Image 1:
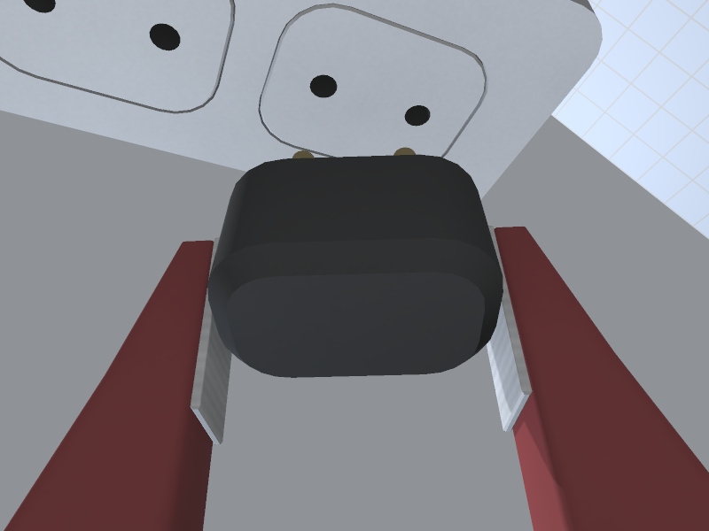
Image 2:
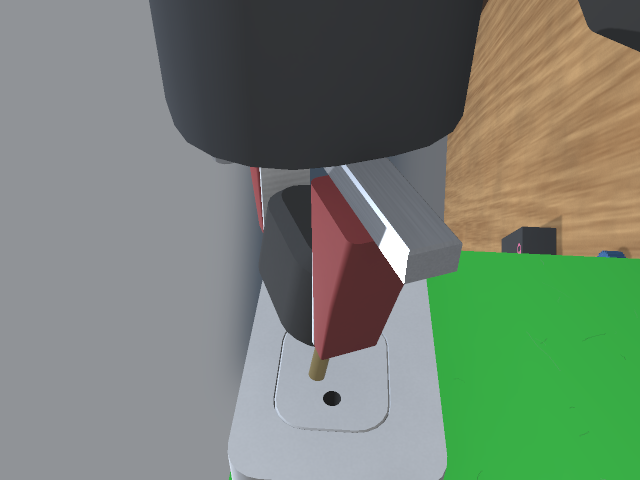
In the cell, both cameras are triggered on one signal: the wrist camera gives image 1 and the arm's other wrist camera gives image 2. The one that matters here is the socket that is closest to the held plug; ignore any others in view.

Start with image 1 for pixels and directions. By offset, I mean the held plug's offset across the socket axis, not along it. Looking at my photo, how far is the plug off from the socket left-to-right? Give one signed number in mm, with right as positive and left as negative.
-4.0 mm
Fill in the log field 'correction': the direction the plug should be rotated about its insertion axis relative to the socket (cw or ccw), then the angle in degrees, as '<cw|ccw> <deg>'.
cw 23
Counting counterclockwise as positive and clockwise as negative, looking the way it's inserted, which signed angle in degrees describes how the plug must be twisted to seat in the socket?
-23°
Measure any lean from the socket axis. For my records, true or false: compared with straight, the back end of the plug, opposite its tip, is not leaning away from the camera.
True
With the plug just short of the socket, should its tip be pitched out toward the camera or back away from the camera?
Out toward the camera
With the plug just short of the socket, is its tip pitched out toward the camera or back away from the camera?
Back away from the camera
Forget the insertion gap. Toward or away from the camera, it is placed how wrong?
Too far away from the camera
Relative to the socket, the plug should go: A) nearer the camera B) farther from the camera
A
